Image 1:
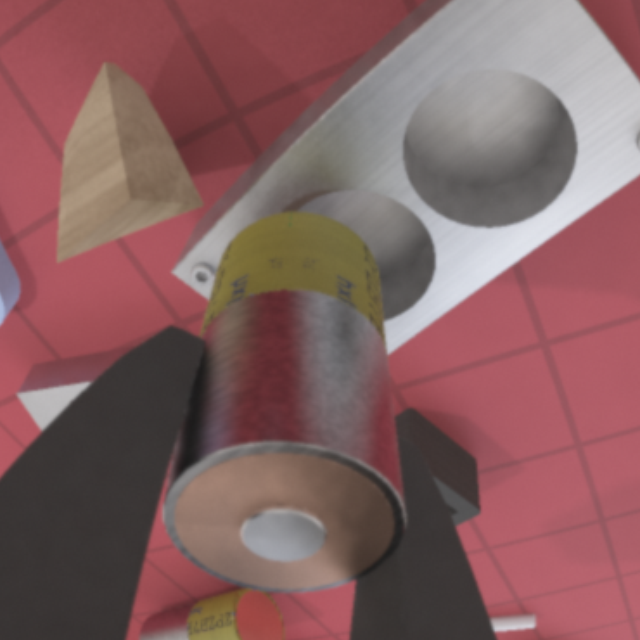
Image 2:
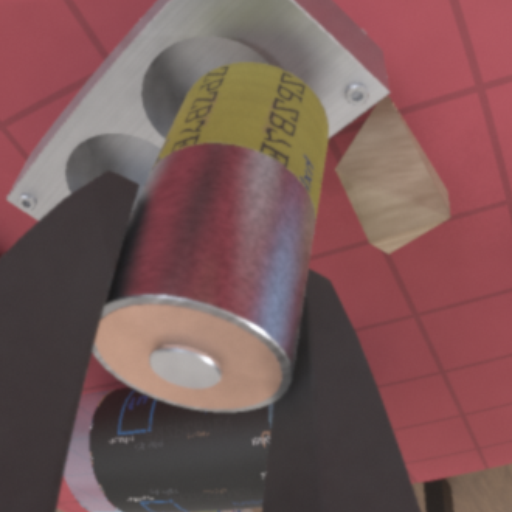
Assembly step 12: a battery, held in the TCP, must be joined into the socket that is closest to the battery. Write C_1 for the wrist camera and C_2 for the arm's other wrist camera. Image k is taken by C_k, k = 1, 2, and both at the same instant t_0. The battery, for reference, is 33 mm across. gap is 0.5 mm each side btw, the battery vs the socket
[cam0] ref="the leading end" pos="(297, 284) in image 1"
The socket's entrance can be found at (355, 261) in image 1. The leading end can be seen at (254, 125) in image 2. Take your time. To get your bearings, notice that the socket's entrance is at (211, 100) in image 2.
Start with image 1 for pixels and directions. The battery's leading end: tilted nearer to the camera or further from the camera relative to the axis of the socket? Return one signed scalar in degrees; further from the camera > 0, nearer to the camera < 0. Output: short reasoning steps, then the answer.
Leading end at (297, 284)
50 mm back along its center line: (286, 469)
If it were straight, that would be at (255, 477)
The difference has a component of 11.0 px nearer to the camera
At about 4.29 px/mm, that's 11.0 / 4.29 = 2.6 mm
Its rear end leans asin(2.6 / 50) = 3° that way, so its leading end points further from the camera
Answer: +3

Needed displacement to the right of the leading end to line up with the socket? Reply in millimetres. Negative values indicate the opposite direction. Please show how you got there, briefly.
Leading end at (297, 284), socket at (355, 261)
Gap along the axis ≈ 9.5 mm
Pushed straight in, it lands at (303, 259)
Its miss has a component of 51.8 px to the left
Scale that way ≈ 4.7 px/mm
Offset = 51.8 / 4.7 = 11.0 mm
Answer: +11.0

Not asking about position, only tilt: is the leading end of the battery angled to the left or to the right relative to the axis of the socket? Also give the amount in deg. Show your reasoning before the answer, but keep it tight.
Leading end at (297, 284)
50 mm back along its center line: (286, 469)
If it were straight, that would be at (255, 477)
The difference has a component of 30.0 px to the right
At about 6.81 px/mm, that's 30.0 / 6.81 = 4.4 mm
Its rear end leans asin(4.4 / 50) = 5° that way, so its leading end points to the left
Answer: Left, 5 degrees
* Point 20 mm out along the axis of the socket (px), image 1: (348, 318)
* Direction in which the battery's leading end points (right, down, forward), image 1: [-0.10, -0.67, 0.74]
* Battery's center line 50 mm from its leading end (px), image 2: (201, 306)
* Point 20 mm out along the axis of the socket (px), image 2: (197, 151)
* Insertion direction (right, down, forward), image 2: [0.00, -0.71, 0.71]
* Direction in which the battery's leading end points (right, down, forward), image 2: [0.10, -0.73, 0.68]
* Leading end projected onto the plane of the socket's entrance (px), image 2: (258, 102)

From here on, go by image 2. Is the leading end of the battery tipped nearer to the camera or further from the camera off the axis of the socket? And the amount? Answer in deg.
Nearer, 3 degrees

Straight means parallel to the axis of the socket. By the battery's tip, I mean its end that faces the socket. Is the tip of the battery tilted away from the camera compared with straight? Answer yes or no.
no
